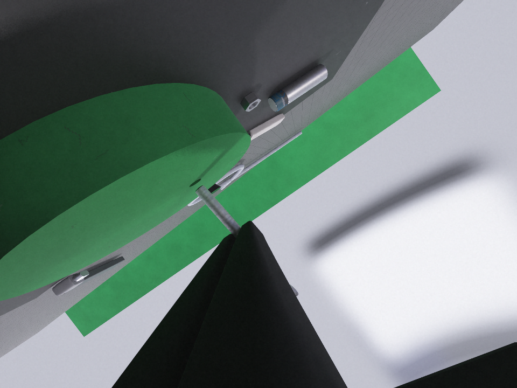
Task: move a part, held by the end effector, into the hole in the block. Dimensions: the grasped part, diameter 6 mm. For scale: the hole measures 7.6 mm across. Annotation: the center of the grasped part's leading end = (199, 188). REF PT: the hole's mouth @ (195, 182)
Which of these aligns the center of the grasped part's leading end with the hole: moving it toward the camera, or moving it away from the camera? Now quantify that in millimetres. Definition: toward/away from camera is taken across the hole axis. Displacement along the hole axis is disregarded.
Can't tell exactly from this view: somewhere between 4.0 mm toward and 8.0 mm away. I'd look again from closer, or from another side.
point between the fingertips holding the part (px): (243, 236)
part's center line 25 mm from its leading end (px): (229, 222)
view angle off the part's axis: 81.0°
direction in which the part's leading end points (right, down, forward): [-0.66, -0.75, -0.04]
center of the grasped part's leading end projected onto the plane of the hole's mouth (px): (195, 182)
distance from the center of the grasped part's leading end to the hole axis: 0.2 mm
